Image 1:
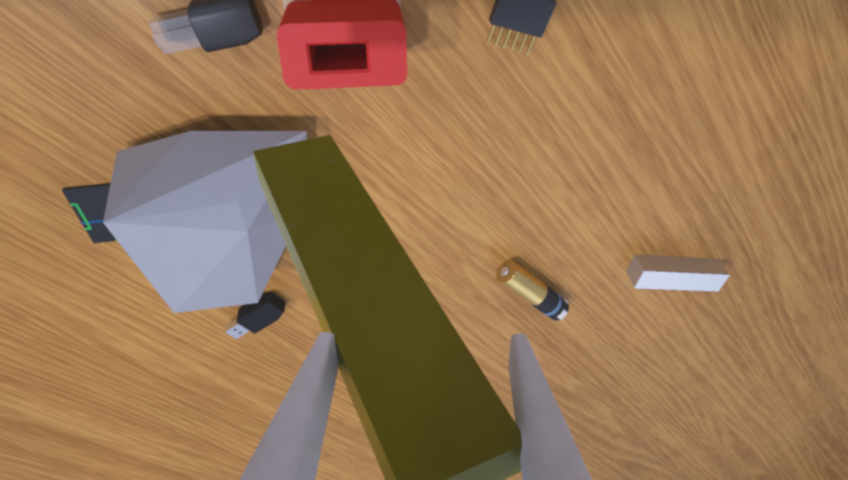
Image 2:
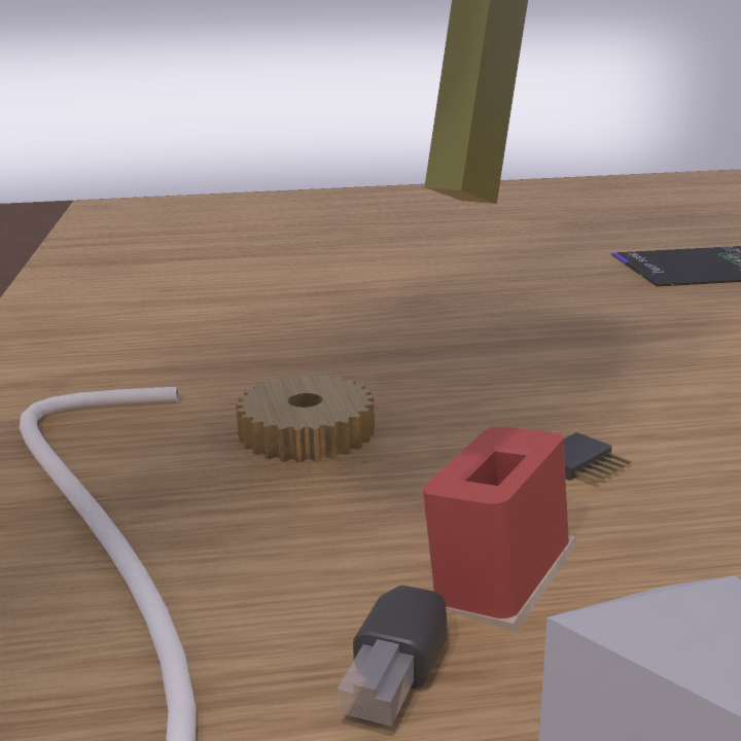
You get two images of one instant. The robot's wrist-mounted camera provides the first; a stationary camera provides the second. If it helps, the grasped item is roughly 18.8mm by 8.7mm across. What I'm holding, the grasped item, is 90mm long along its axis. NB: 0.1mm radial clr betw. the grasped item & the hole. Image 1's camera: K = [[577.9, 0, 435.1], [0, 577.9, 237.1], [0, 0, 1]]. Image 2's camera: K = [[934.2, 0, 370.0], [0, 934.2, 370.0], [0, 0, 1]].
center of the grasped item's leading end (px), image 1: [294, 157]
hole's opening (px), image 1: [338, 58]
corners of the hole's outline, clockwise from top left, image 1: [308, 46], [366, 44], [367, 70], [312, 72]
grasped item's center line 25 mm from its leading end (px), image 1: [325, 217]
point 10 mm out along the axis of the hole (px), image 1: [338, 68]
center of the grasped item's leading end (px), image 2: [461, 196]
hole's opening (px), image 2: [495, 465]
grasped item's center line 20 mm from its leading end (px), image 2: [475, 102]
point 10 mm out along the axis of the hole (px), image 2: [492, 428]
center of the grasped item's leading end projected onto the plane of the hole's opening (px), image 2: [485, 481]
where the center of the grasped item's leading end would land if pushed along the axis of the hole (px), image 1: [311, 63]
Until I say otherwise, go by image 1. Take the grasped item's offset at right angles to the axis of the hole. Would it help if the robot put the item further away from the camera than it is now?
No
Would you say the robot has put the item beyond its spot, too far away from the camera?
Yes
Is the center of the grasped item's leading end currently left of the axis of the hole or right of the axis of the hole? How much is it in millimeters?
8.8 mm left
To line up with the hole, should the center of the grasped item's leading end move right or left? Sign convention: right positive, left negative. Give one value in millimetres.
8.8
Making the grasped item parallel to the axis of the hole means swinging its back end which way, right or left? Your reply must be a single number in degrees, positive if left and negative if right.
20
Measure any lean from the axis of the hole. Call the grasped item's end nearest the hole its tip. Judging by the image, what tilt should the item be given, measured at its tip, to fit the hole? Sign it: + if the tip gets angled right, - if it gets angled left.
20°
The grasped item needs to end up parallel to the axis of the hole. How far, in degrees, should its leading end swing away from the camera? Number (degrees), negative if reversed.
1
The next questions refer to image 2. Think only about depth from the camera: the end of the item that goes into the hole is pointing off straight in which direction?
Toward the camera
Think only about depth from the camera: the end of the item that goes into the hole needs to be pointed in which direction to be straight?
Away from the camera
